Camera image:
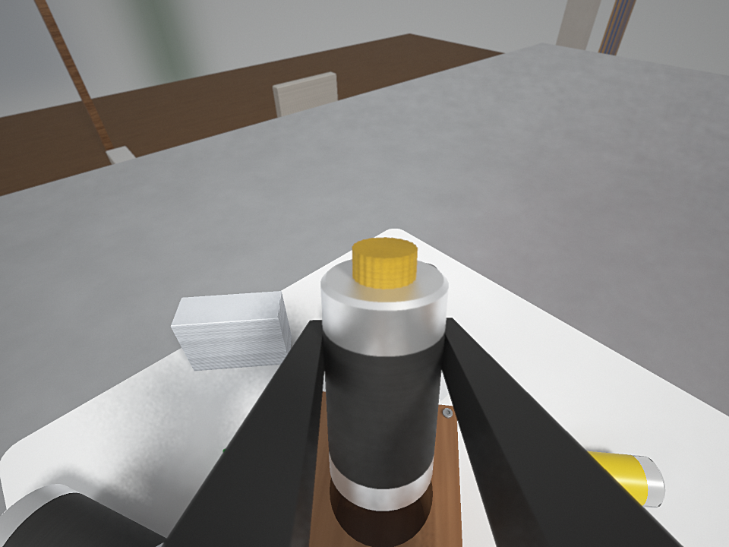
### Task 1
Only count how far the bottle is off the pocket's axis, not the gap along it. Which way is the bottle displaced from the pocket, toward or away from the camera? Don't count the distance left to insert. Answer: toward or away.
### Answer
away
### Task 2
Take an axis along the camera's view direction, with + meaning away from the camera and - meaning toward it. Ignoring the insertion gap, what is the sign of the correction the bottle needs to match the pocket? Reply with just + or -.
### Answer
-
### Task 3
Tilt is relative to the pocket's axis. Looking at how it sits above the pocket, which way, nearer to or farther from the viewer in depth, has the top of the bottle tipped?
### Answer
Away from the viewer
